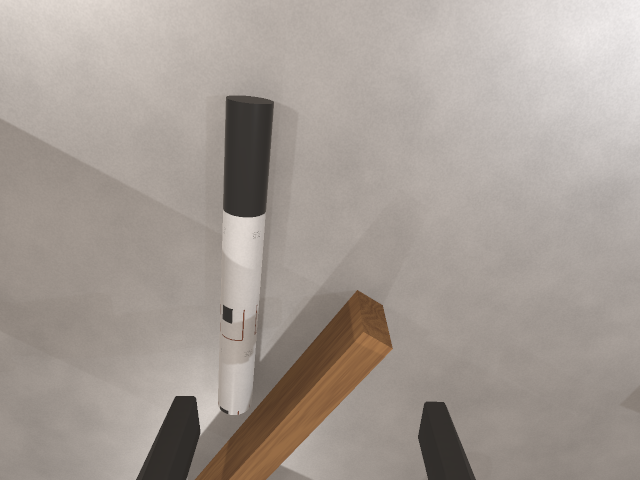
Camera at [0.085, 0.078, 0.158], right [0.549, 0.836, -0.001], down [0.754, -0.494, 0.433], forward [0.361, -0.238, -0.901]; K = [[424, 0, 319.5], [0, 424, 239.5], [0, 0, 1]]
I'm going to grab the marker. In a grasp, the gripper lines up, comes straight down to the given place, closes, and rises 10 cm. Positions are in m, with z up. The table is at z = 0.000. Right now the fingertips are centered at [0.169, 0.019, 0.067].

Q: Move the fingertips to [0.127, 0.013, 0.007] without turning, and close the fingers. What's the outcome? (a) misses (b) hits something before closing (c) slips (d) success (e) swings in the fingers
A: d

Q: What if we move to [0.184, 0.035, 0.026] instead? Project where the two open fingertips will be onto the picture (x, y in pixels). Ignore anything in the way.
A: [281, 335] and [450, 339]

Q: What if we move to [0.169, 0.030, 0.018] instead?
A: [252, 303] and [419, 308]
